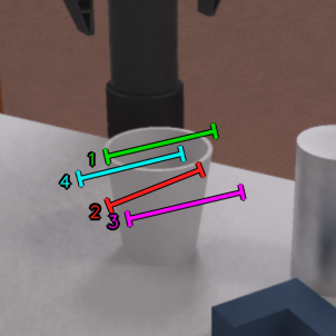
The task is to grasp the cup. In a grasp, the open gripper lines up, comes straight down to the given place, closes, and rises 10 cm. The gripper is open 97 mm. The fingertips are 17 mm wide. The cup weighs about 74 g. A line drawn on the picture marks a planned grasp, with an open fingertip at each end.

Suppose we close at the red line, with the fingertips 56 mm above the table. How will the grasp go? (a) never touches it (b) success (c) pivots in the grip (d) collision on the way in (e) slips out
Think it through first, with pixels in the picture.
Open fingertips: (109, 205) and (200, 169)
Way in: clear.
The fingers overlap it by 34 mm from their tips.
Width at the pads: 83 mm
Once gripped, the pads press on it about 10° from head-on.
Weight: about 74 g
Center of mass: (159, 202), 1 mm horizontally from the middle of where it's gripped
The pads can hold that.
Answer: b
